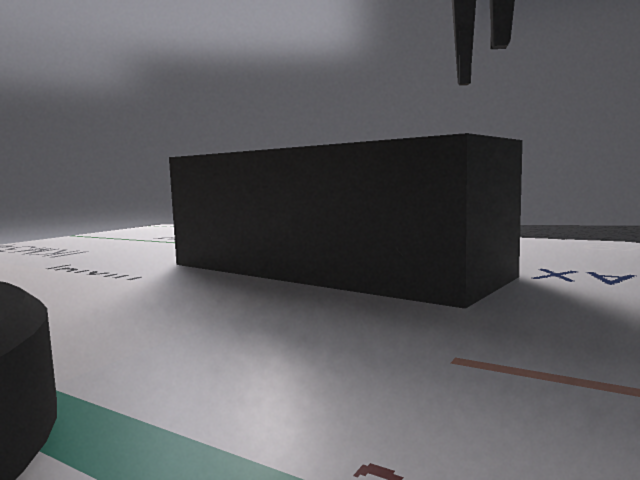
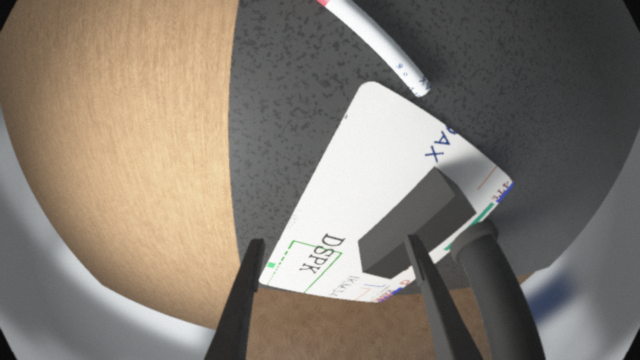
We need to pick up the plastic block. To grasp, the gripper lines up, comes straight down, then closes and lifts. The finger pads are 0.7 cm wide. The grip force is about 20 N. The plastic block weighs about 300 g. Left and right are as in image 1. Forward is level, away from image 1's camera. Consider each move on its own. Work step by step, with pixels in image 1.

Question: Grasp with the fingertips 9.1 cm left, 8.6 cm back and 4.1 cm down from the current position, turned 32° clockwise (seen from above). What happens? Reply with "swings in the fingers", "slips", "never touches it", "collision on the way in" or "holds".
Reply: Open fingertips: (237, 130) and (378, 140)
Their height above the table: 5.4 cm
Way in: clear.
Between the pads: nothing. They close 0.5 cm short of it.
Answer: never touches it

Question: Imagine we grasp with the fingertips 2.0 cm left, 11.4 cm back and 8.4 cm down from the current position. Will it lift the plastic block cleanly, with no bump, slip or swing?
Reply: Open fingertips: (576, 274) and (495, 233)
Their height above the table: 1.1 cm
Way in: clear.
The fingers overlap it by 3.8 cm from their tips.
They meet a corner or a slope.
That's too steep for friction to hold.
Answer: No.

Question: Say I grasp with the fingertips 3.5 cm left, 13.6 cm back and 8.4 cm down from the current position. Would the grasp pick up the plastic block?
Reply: Open fingertips: (560, 296) and (478, 240)
Their height above the table: 1.1 cm
Way in: clear.
The fingers overlap it by 3.8 cm from their tips.
They meet a corner or a slope.
That's too steep for friction to hold.
Answer: No

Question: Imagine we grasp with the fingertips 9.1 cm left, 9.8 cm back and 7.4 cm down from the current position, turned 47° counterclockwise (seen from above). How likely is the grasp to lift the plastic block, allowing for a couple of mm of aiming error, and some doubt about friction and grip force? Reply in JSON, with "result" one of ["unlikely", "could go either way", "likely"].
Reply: Open fingertips: (258, 215) and (413, 227)
Their height above the table: 2.2 cm
Way in: a finger hits the plastic block at (423, 139).
Answer: {"result": "unlikely"}

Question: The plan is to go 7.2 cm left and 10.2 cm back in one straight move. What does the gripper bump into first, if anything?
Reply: Path of the gripper's tip: (479, 69) to (369, 12)
Height above the table: 9.5 cm to 9.5 cm
Nothing is in the way.
Answer: Nothing

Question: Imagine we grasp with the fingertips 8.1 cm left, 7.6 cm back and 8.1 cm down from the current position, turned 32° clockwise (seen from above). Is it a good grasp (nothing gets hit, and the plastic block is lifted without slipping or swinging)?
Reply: Open fingertips: (273, 244) and (396, 221)
Their height above the table: 1.5 cm
Way in: clear.
The fingers overlap it by 3.4 cm from their tips.
Width at the pads: 4.9 cm
Once gripped, the pads press on it head-on.
Weight: about 300 g
Center of mass: (325, 210), 0.1 cm horizontally from the middle of where it's gripped
The pads can hold that.
Answer: Yes

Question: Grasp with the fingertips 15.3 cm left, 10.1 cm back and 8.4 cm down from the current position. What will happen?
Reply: Open fingertips: (93, 278) and (202, 238)
Their height above the table: 1.1 cm
Way in: a finger hits the plastic block at (191, 158).
Answer: A finger hits the plastic block on the way in.

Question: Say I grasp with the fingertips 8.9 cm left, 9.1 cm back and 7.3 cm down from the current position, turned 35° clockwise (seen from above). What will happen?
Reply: Open fingertips: (239, 228) and (388, 209)
Their height above the table: 2.2 cm
Way in: clear.
The fingers overlap it by 2.7 cm from their tips.
Width at the pads: 5.0 cm
Once gripped, the pads press on it head-on.
Weight: about 300 g
Center of mass: (325, 210), 0.3 cm horizontally from the middle of where it's gripped
The pads can hold that.
Answer: It's held firmly, and lifts cleanly.
